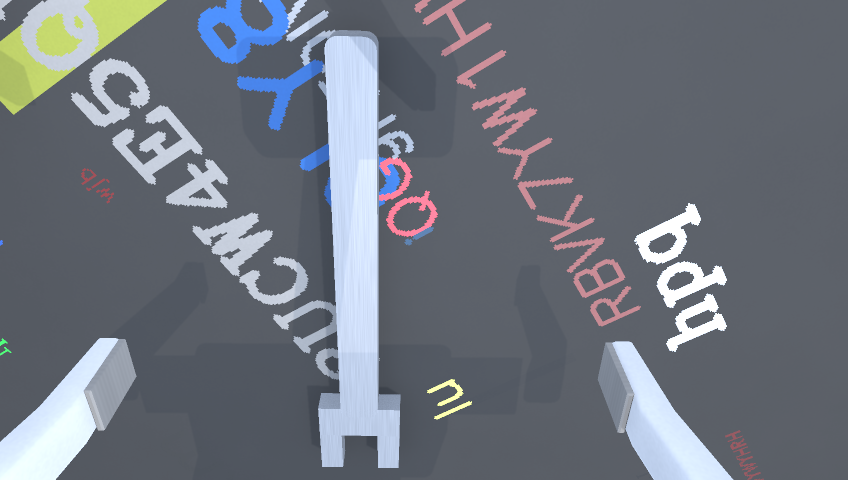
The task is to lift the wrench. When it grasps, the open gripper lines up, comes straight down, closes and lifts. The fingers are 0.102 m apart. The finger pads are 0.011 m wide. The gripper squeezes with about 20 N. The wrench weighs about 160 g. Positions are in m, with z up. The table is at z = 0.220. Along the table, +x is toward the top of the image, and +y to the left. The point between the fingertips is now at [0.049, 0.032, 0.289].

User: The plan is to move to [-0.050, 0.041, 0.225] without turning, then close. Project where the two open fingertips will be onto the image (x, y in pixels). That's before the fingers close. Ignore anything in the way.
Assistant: [238, 442] and [497, 443]

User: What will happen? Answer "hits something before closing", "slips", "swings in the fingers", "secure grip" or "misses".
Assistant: secure grip
